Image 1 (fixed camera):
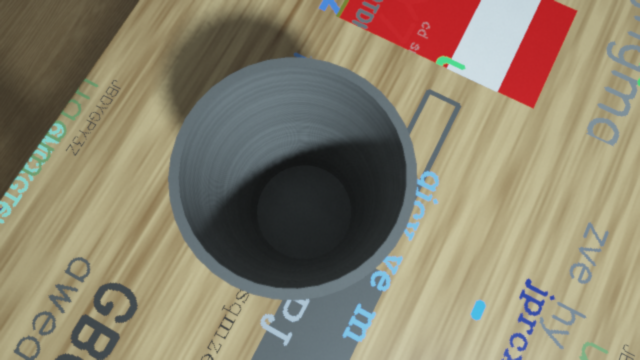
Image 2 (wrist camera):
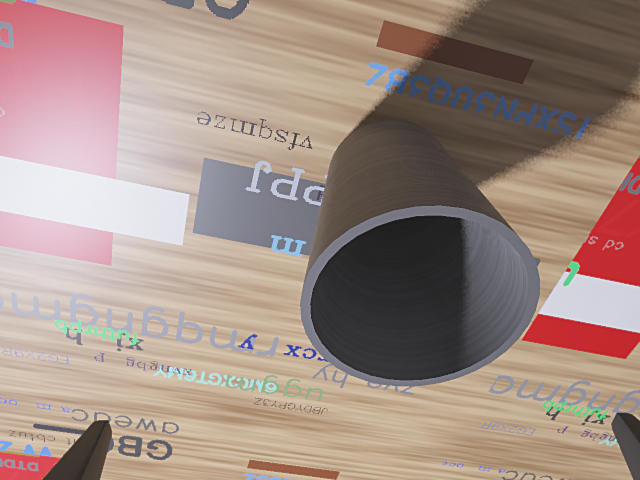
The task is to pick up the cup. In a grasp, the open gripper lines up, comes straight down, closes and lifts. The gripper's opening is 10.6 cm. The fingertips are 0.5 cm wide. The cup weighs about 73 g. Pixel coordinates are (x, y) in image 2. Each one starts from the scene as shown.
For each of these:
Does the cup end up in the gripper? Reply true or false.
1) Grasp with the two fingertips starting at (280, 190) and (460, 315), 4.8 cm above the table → true
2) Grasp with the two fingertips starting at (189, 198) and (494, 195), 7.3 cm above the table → false
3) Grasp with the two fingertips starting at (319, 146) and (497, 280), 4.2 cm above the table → true
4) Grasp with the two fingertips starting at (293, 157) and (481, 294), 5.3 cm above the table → true
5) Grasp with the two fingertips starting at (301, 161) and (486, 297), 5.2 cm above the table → true
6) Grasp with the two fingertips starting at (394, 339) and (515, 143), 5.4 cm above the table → true
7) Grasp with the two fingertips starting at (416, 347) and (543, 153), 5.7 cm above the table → false
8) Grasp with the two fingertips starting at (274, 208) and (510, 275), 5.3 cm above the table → true
